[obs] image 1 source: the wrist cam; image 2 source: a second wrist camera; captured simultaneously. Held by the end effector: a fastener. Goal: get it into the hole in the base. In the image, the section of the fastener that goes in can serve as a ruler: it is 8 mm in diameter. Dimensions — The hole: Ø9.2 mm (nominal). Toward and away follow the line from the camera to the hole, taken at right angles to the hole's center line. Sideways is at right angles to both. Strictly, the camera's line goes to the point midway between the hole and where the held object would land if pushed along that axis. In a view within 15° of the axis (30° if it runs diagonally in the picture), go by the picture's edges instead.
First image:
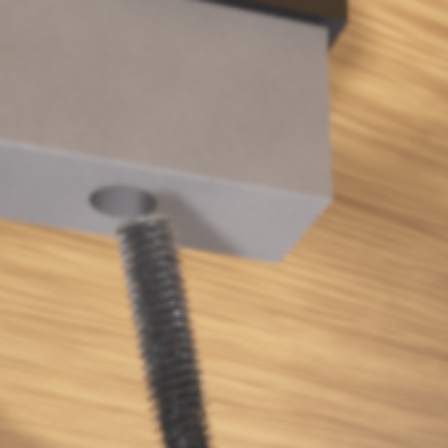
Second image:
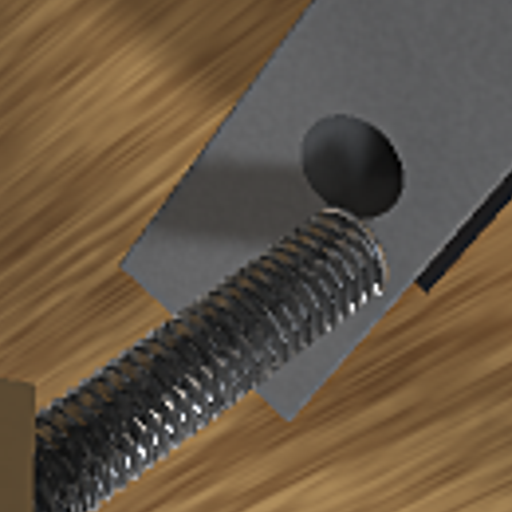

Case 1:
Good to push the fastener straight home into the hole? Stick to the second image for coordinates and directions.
Not yet. Tilt the fastener's back end 9° to the right and 18° toward the viewer, pivoting on its leading end. Move the fastener 5 mm to the left and 2 mm toward the viewer. Then guide it straight in.
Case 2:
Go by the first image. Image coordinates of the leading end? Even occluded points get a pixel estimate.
(143, 223)
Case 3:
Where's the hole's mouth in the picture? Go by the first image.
(123, 202)
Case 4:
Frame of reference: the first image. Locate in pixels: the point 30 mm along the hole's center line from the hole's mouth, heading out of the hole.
(105, 422)
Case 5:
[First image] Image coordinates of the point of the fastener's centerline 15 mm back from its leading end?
(166, 338)
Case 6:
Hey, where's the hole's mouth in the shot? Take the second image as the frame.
(351, 167)
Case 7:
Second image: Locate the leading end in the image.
(353, 248)
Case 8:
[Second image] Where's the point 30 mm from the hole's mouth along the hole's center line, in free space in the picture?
(157, 366)
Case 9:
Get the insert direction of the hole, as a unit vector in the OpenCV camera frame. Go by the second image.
[0.46, -0.32, 0.83]
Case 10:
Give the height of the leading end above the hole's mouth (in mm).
5 mm
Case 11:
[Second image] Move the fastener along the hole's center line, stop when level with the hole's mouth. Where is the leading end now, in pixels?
(380, 219)
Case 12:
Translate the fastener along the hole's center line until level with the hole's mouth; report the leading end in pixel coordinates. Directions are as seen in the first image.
(146, 189)
